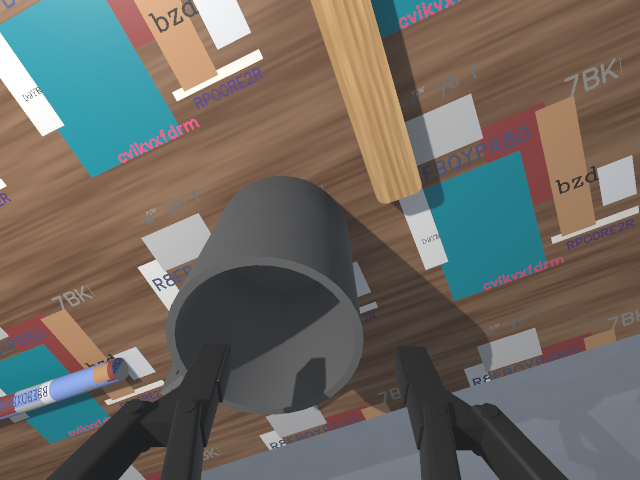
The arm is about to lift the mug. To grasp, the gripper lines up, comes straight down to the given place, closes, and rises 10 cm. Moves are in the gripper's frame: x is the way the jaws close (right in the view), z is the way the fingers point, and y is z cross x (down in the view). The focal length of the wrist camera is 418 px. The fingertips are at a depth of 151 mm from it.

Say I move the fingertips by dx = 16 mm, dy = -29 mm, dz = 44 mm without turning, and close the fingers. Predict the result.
A finger hits the mug on the way in.
